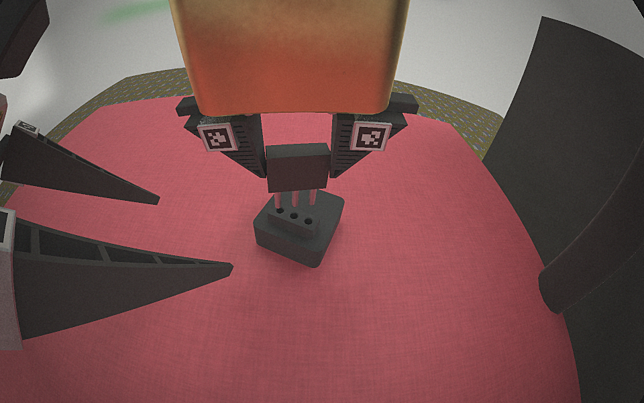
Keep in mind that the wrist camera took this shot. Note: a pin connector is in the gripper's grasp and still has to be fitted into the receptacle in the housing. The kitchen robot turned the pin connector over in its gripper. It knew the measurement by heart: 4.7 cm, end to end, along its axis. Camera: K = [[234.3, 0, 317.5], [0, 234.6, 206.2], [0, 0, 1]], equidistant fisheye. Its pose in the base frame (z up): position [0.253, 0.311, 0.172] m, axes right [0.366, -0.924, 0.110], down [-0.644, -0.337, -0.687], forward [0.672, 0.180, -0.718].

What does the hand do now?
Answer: Tilt the pin connector's top 2 deg further from the camera, pivoting on its tip. Twist it 34 deg clockwise, as seen from its top. Move the pin connector 2.5 mm further from the camera. Then guide it straight in.
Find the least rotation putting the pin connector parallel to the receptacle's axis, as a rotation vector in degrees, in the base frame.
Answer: [-1, 2, 0]
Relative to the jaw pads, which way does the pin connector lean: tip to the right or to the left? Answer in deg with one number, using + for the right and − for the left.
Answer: -5
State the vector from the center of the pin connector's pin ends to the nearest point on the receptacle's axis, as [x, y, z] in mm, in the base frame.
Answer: [2.1, 1.4, 0.0]
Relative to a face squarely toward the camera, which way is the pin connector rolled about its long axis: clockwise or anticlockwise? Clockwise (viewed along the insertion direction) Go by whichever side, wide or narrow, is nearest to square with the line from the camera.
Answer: anticlockwise
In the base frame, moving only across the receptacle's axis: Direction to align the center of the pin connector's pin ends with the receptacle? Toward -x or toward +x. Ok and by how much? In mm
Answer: +x, 2.1 mm
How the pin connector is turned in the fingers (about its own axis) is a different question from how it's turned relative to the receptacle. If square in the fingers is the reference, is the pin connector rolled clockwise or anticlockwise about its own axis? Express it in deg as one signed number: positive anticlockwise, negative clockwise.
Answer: 12
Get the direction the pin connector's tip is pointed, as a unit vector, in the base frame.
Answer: [0.04, 0.01, -1.00]
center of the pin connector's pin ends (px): (295, 204)
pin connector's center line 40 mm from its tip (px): (297, 159)
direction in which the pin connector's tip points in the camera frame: [-0.11, 0.66, 0.75]
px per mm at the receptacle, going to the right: 1.3
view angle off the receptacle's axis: 41 deg
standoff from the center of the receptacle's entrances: 14.8 mm
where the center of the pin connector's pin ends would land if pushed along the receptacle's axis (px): (294, 217)
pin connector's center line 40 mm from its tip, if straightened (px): (298, 157)
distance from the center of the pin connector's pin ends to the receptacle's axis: 2.5 mm
